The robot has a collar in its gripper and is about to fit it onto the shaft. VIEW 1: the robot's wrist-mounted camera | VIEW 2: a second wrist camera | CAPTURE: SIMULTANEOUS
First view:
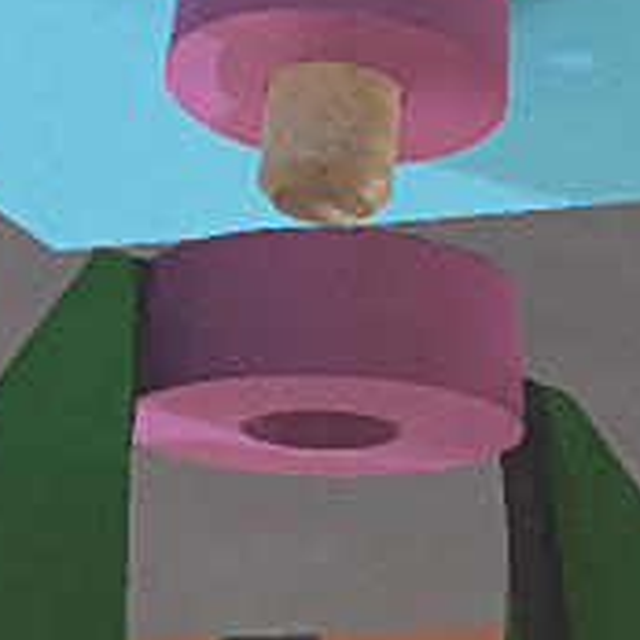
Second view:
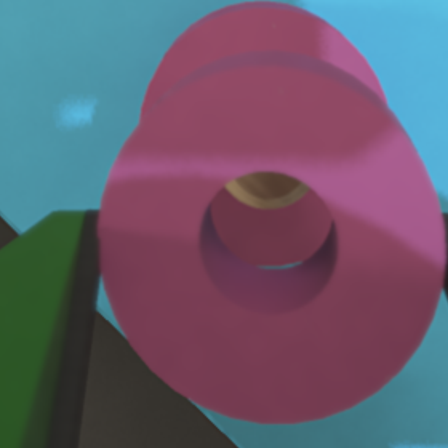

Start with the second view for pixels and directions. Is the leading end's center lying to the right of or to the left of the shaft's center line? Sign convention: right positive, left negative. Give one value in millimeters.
-0.4
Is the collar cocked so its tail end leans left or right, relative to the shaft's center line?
Left
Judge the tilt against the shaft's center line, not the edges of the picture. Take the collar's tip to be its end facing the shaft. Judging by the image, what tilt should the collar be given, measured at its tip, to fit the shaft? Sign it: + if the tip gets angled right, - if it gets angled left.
-4°
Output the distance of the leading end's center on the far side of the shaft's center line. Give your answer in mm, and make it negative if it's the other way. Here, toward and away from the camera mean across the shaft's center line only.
+2.7
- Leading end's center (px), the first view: (325,292)
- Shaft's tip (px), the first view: (322,205)
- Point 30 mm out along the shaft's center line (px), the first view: (284,581)
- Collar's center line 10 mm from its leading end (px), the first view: (321,417)
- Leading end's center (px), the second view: (271,205)
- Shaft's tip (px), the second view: (268,158)
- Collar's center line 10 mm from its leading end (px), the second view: (268,238)
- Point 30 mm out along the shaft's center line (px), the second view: (283,254)
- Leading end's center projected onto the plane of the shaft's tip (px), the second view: (268,182)
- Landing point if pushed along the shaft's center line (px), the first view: (334,195)
